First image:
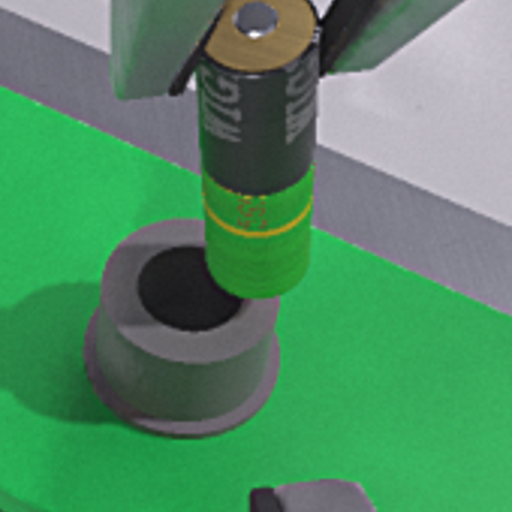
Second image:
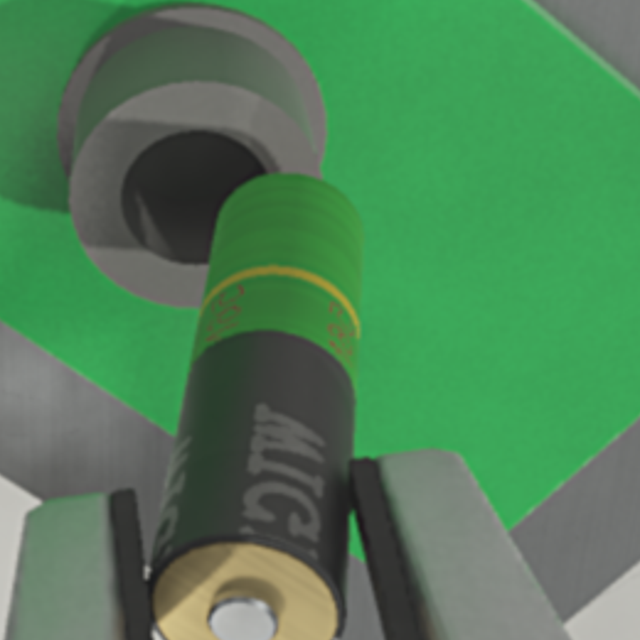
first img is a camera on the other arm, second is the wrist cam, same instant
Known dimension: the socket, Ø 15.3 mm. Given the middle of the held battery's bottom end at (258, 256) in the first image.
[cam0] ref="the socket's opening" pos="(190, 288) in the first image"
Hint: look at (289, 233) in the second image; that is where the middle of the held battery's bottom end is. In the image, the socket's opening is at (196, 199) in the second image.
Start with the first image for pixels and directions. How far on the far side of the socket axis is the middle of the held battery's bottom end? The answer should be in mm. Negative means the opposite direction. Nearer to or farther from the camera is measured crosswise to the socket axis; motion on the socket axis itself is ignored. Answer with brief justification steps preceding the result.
The first image: tip at (258, 256), socket at (190, 288)
The second image: tip at (289, 233), socket at (196, 199)
Let g be the gap along the axis, d the offset away from the first image's camera, and s the offset to the right in the first image
s ≈ 8.6 mm
In the first image it looks 5.7 mm out along the axis: 0.6 g + 0.8 d - 0.03 s = 5.7
In the second image it looks 4.0 mm out along the axis: 0.45 g - 0.82 d + 0.36 s = 4.0
Solving: g = 6.6 mm, d = 2.5 mm
Answer: 2.5
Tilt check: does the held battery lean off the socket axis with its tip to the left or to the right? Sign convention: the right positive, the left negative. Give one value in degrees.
6
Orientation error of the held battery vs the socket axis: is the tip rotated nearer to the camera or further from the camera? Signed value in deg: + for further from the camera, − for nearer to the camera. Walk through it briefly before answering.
If it were straight, the held battery would be seen about 38° from end-on
It's seen about 31° from end-on
Its back end leans 38 - 31 = 7° nearer to the camera, so its tip points further from the camera
Answer: 7
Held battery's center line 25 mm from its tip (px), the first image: (257, 153)
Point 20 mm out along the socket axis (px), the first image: (203, 198)
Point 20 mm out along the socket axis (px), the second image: (203, 298)
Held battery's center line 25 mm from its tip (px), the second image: (270, 392)
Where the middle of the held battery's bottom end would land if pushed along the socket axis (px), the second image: (284, 203)
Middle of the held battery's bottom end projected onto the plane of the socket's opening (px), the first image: (252, 284)
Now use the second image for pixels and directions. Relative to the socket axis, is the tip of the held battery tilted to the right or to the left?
Right
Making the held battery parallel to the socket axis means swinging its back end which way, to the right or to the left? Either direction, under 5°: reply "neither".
Right
